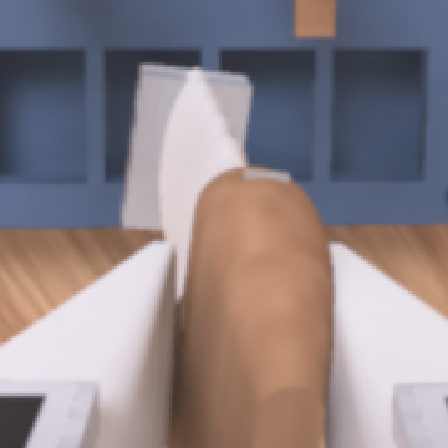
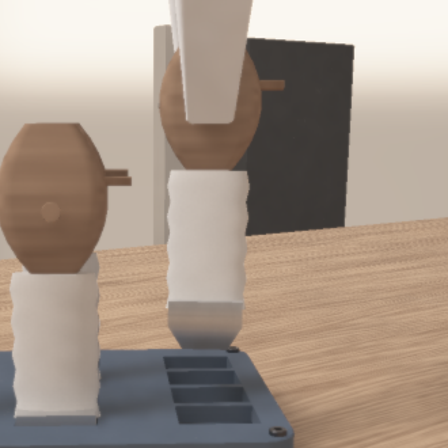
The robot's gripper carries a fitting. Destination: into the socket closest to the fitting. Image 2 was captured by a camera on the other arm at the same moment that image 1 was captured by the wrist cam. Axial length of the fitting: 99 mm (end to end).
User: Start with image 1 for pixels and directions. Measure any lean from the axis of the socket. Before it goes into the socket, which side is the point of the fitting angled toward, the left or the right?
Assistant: It's angled toward the left.
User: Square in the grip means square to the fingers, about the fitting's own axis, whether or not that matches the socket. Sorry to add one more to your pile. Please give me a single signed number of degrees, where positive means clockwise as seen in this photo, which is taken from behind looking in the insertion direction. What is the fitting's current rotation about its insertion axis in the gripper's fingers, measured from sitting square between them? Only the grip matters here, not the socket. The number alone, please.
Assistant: 8
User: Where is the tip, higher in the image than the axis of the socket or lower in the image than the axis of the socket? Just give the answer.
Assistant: higher
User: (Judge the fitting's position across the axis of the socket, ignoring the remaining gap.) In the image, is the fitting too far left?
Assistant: No
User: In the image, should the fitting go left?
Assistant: Yes
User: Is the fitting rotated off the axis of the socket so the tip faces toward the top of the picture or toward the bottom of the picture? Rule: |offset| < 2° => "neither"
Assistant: neither
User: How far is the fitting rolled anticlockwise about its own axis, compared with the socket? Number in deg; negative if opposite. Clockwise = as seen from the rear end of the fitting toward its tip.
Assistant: -8
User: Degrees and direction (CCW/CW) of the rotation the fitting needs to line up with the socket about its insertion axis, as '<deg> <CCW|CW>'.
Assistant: 8 CCW
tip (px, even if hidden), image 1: (179, 130)
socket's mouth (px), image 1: (152, 116)
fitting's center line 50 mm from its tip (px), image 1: (211, 237)
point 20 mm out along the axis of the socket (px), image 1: (148, 145)
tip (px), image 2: (204, 347)
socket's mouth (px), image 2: (209, 394)
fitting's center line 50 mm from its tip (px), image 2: (208, 192)
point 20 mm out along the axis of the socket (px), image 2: (210, 335)
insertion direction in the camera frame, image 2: [0.00, 0.97, 0.25]
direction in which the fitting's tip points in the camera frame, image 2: [-0.01, 0.99, 0.16]
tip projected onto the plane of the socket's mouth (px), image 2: (204, 390)
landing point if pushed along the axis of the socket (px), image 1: (180, 109)
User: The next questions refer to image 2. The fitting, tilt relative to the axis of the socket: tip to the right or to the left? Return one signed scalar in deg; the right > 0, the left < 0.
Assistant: 0
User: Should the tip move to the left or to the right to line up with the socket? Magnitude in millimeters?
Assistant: right, 1.8 mm
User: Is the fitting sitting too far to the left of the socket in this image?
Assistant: Yes
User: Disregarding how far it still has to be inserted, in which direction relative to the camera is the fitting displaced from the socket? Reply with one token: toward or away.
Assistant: away
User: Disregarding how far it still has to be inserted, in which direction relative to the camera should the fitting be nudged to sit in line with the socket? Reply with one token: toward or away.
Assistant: toward
